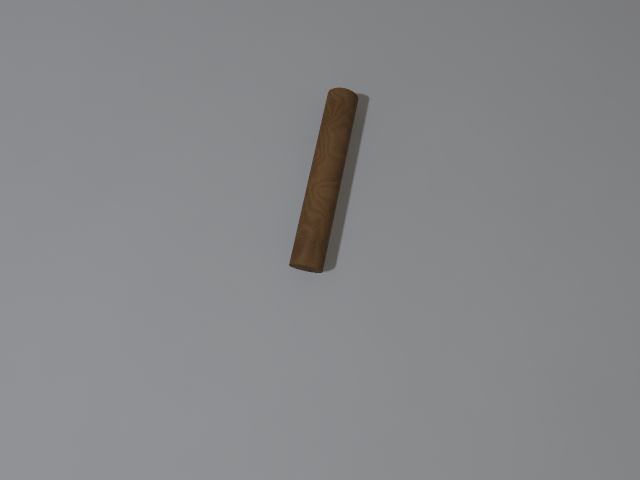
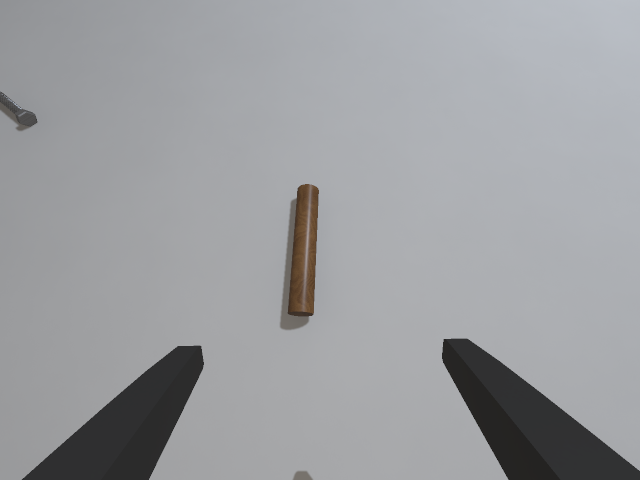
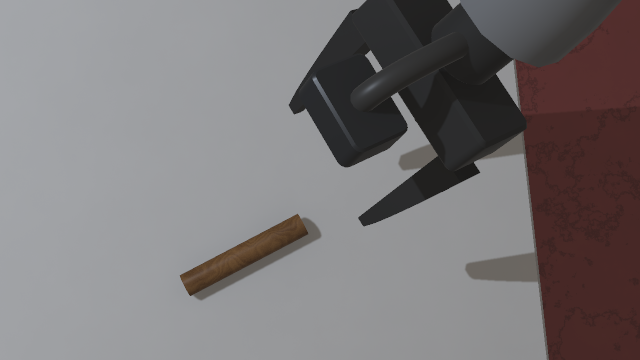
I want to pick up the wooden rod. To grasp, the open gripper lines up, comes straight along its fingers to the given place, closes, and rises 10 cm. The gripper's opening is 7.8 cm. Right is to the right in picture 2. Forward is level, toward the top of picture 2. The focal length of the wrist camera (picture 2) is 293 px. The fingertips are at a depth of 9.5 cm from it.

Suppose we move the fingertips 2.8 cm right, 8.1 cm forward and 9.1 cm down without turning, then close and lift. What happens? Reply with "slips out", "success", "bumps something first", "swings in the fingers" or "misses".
bumps something first

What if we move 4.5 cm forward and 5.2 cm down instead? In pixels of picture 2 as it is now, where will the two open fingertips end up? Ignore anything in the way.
(251, 272) and (393, 269)

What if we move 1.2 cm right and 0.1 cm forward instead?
(239, 351) and (478, 344)

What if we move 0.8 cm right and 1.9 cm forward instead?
(234, 296) and (456, 290)
